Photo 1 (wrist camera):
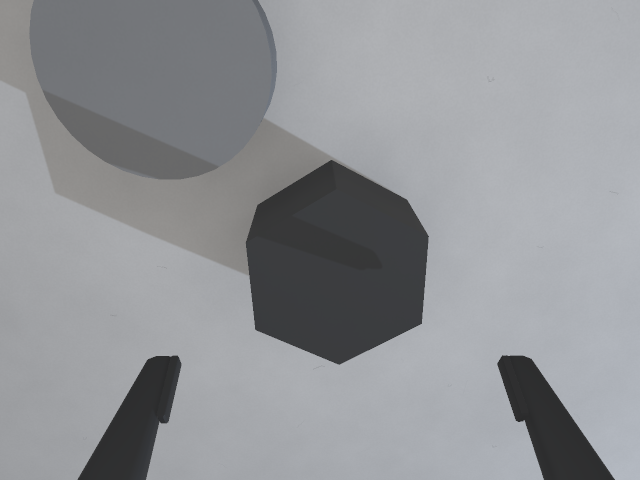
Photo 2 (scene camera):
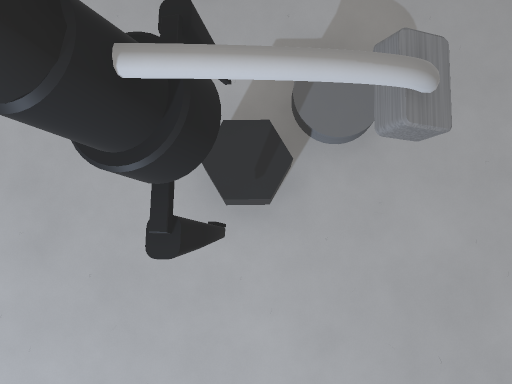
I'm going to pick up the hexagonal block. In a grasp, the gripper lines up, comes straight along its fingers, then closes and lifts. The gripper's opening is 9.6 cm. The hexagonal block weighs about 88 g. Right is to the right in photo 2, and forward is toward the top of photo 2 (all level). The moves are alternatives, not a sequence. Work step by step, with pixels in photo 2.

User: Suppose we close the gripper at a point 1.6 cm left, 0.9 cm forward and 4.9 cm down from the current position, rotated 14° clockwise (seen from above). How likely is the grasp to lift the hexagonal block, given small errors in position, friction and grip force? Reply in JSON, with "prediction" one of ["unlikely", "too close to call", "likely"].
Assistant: Open fingertips: (189, 214) and (226, 96)
Their height above the table: 0.5 cm
Way in: clear.
The fingers overlap it by 0.7 cm from their tips.
They only catch its edge, so the first finger pushes it aside.
Answer: {"prediction": "unlikely"}

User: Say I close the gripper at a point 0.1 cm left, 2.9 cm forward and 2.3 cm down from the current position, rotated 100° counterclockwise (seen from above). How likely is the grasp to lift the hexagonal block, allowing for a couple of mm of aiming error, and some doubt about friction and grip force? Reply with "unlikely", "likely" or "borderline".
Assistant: Open fingertips: (160, 129) and (292, 110)
Their height above the table: 3.1 cm
Way in: clear.
The fingers overlap it by 0.4 cm from their tips.
They meet a corner or a slope.
That's too steep for friction to hold.
Answer: unlikely

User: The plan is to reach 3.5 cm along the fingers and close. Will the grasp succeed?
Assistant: Open fingertips: (241, 228) and (246, 99)
Their height above the table: 2.1 cm
Way in: clear.
The fingers overlap it by 1.5 cm from their tips.
Width at the pads: 5.7 cm
Once gripped, the pads press on it head-on.
Weight: about 88 g
Center of mass: (247, 163)
The pads can hold that.
Answer: Yes.

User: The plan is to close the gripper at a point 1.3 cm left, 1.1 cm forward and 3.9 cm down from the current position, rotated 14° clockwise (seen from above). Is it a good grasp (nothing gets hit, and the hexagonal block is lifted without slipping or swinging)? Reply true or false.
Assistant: Open fingertips: (191, 210) and (229, 89)
Their height above the table: 1.5 cm
Way in: clear.
The fingers overlap it by 1.4 cm from their tips.
They meet a corner or a slope.
That's too steep for friction to hold.
Answer: false

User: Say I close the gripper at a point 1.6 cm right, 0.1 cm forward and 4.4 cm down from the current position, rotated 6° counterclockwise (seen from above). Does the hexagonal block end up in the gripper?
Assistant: Open fingertips: (244, 102) and (254, 227)
Their height above the table: 1.0 cm
Way in: clear.
The fingers overlap it by 2.7 cm from their tips.
Width at the pads: 5.7 cm
Once gripped, the pads press on it head-on.
Weight: about 88 g
Center of mass: (247, 163)
The pads can hold that.
Answer: Yes
